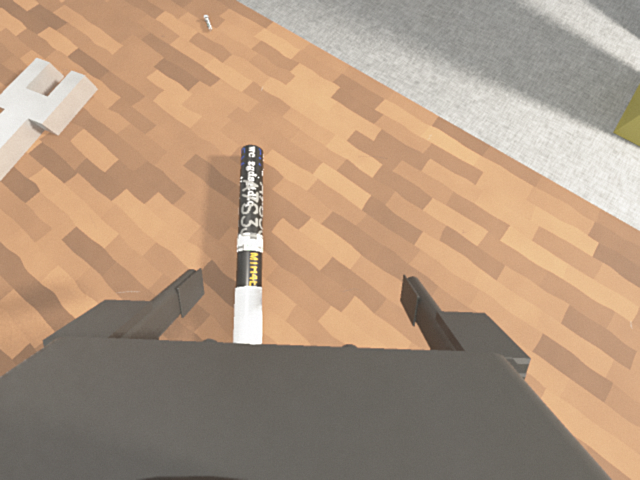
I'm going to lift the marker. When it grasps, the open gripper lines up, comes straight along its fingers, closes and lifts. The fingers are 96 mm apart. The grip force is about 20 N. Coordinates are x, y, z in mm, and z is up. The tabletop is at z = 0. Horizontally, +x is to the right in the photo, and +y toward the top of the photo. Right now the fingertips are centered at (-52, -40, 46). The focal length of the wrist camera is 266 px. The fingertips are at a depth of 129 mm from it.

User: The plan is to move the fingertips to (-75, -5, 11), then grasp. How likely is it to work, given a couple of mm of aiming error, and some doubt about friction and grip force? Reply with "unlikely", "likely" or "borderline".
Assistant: likely
